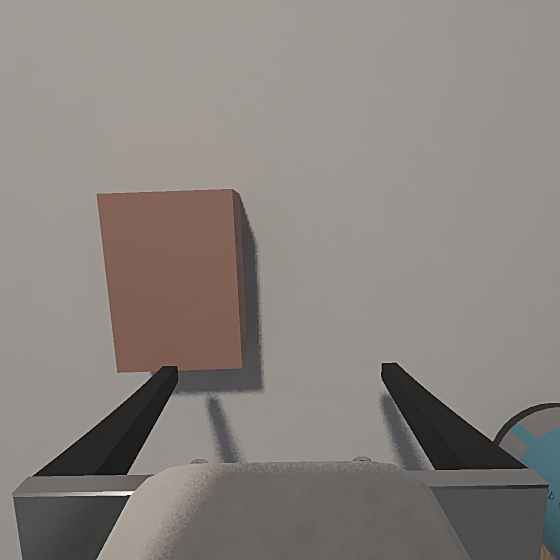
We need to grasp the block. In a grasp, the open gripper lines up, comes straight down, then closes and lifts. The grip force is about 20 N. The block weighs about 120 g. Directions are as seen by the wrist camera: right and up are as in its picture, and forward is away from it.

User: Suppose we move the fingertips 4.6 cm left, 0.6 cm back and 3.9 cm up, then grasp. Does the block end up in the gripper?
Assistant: No.
